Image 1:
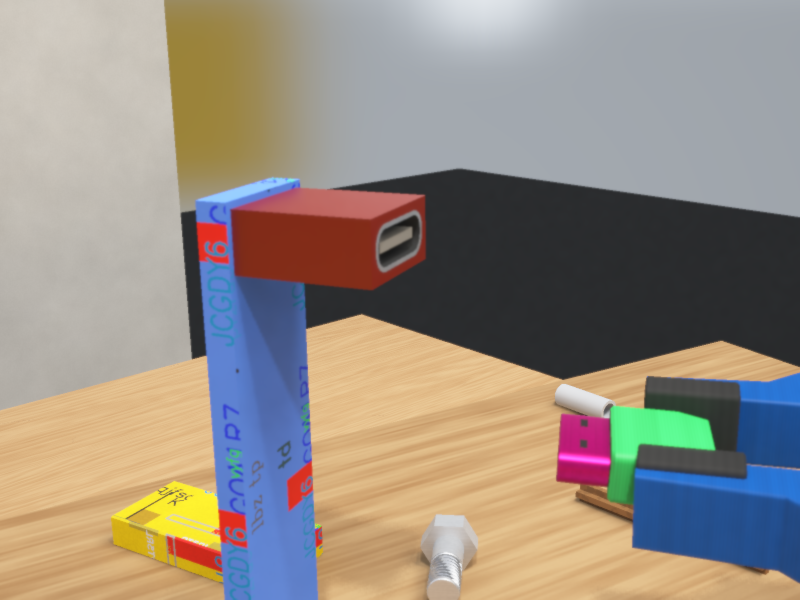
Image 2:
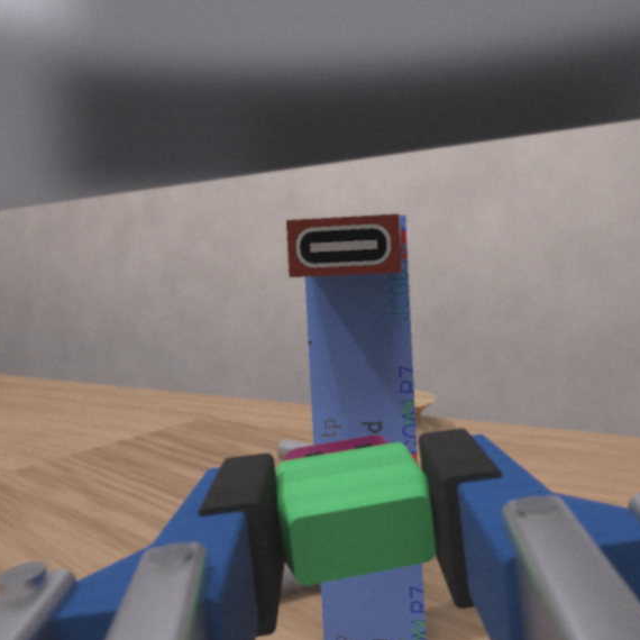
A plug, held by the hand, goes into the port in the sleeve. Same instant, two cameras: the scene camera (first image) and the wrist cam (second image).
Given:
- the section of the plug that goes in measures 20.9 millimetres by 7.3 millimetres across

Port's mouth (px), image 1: (399, 240)
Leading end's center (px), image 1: (558, 446)
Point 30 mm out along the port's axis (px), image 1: (538, 251)
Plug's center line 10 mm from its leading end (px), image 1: (607, 451)
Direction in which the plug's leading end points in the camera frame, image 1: [-0.98, -0.08, 0.17]
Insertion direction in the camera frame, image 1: [-0.91, -0.10, 0.40]
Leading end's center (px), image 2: (337, 459)
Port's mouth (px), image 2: (343, 246)
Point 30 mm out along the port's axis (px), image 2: (326, 244)
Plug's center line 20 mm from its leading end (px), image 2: (353, 507)
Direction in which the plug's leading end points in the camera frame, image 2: [-0.14, -0.07, 0.99]
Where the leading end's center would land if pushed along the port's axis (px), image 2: (354, 411)
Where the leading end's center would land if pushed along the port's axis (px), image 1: (404, 421)

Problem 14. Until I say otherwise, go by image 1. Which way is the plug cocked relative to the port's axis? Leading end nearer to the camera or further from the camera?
Nearer

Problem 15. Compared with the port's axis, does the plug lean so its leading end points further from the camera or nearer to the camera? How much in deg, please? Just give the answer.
14° nearer

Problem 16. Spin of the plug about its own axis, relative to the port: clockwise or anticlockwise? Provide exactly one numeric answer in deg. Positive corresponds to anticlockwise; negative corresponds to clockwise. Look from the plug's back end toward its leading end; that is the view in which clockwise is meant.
4

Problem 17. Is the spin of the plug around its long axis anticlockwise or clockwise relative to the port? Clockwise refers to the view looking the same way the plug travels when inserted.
Anticlockwise

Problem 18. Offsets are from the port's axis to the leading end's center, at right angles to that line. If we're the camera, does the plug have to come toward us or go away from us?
toward us

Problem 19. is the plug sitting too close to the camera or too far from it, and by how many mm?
too far from the camera, 14 mm
